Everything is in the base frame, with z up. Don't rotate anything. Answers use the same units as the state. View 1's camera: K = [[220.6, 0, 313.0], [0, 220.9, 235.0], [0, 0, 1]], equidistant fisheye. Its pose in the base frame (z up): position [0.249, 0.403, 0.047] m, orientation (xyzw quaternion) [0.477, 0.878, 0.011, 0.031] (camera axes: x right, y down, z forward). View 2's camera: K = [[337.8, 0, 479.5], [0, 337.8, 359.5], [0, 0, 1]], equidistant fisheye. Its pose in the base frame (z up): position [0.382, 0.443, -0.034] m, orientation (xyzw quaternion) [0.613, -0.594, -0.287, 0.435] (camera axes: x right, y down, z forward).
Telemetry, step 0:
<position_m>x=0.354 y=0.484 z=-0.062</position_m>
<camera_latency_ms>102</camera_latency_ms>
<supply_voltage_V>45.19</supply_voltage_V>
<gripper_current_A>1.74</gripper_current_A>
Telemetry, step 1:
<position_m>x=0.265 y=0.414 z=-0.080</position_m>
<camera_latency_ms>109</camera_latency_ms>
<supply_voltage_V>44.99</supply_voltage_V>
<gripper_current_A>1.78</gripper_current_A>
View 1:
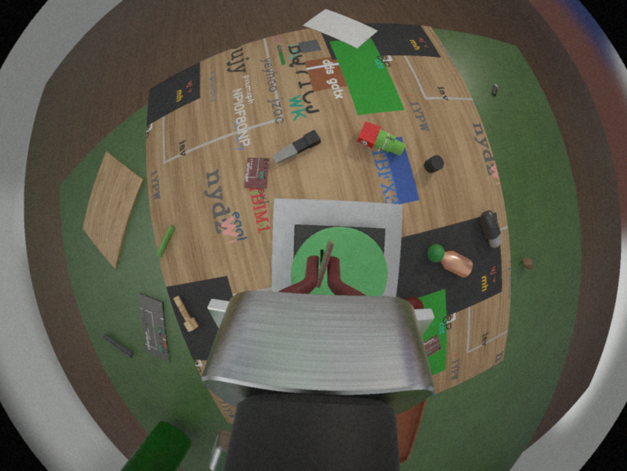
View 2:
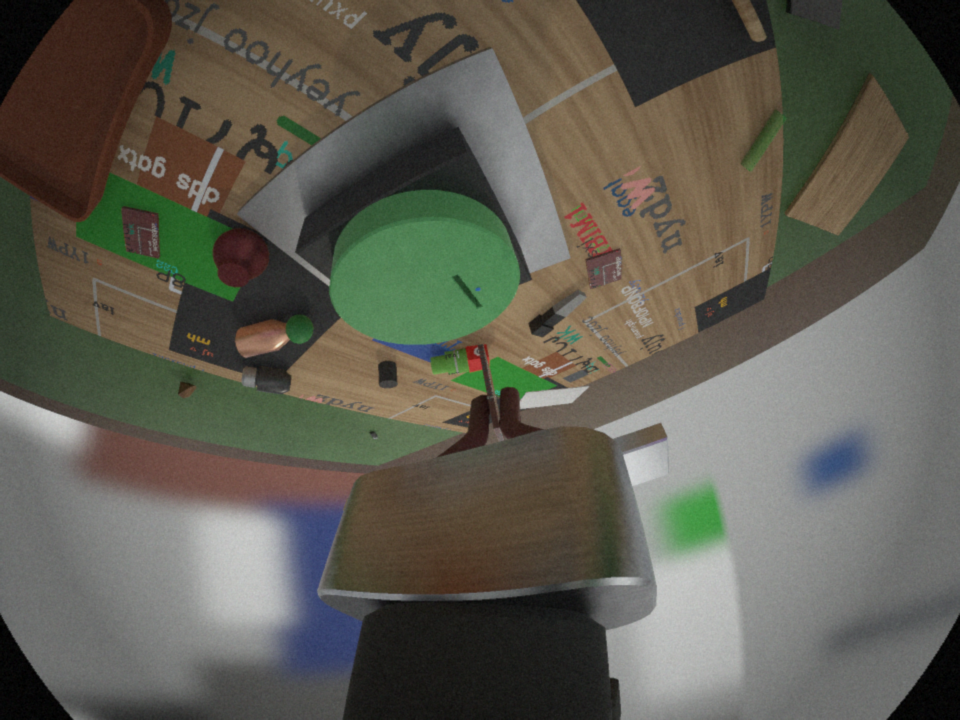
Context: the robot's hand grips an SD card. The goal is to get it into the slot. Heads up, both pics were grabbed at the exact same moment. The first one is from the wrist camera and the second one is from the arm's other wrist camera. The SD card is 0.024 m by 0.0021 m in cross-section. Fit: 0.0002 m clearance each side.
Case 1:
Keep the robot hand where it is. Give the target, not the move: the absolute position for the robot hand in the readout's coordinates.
x=0.265 y=0.414 z=-0.080
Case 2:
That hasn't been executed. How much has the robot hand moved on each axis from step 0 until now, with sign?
x=-0.089 y=-0.070 z=-0.018
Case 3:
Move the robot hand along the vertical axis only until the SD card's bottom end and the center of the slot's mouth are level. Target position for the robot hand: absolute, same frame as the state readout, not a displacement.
x=0.265 y=0.414 z=-0.106
